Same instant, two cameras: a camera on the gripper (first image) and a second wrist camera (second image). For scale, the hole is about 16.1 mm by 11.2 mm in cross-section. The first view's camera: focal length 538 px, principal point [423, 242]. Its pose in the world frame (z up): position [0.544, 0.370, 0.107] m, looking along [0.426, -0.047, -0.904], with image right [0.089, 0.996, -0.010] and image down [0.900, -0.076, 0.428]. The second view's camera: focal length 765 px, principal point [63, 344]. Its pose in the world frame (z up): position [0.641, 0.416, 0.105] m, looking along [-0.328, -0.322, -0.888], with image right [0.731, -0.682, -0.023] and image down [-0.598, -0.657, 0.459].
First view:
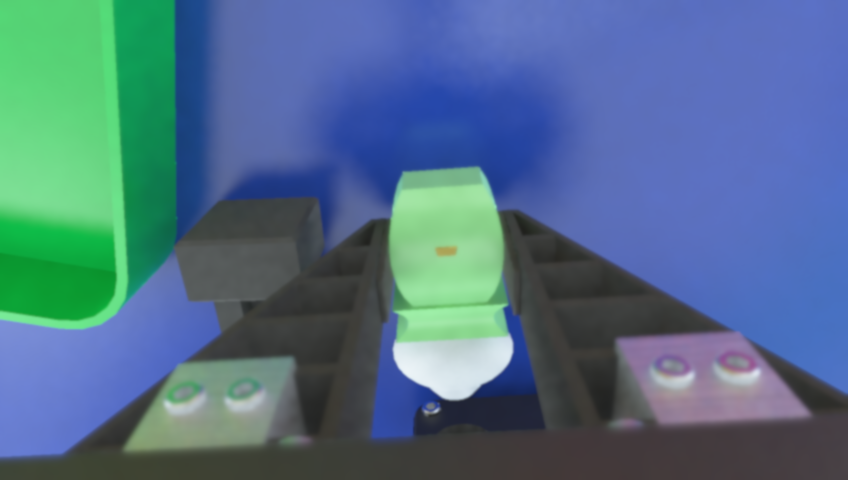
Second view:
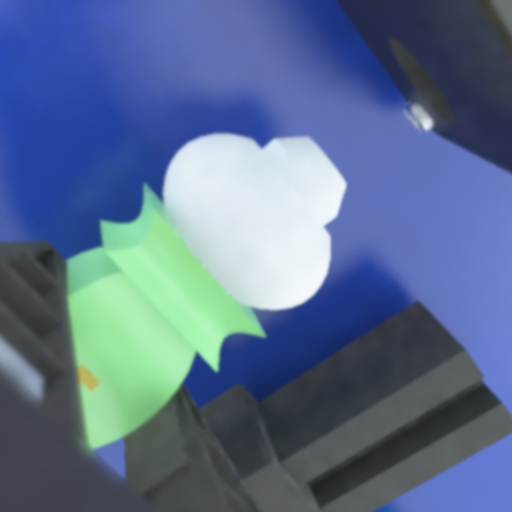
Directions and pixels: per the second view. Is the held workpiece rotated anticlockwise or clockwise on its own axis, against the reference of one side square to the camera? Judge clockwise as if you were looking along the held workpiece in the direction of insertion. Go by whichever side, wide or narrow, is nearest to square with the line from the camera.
clockwise
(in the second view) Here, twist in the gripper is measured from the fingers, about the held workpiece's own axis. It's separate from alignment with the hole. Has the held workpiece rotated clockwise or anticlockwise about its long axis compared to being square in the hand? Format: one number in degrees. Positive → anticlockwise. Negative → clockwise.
0
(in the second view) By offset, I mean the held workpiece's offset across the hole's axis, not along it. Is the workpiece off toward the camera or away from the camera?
away from the camera
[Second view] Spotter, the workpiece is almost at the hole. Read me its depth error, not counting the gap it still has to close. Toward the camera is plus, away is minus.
-1.8 mm
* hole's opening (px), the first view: [462, 438]
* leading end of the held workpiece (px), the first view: [455, 391]
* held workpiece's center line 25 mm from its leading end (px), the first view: [450, 318]
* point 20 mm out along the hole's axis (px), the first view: [458, 384]
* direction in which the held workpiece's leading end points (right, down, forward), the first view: [0.08, 0.89, 0.44]
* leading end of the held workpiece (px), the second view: [326, 160]
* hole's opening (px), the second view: [422, 81]
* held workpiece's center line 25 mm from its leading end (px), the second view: [198, 263]
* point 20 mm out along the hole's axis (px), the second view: [306, 173]
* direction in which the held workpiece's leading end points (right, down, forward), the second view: [0.74, -0.60, -0.31]
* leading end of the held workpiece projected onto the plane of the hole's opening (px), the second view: [421, 85]
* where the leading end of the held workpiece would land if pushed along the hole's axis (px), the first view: [458, 434]
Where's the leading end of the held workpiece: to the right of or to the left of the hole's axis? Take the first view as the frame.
left
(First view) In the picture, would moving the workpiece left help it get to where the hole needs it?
No
